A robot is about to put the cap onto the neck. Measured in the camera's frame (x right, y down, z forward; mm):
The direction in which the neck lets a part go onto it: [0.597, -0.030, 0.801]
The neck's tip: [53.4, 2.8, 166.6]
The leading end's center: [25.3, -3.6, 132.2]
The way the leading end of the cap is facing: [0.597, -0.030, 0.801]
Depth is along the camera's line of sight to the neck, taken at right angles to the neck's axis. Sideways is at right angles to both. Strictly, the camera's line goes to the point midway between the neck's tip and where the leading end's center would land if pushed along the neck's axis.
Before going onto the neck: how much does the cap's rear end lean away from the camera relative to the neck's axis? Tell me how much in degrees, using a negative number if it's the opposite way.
0

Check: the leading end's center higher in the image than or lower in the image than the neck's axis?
Higher

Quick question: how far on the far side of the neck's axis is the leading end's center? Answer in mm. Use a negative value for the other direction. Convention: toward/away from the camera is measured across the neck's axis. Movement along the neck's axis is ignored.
1.5
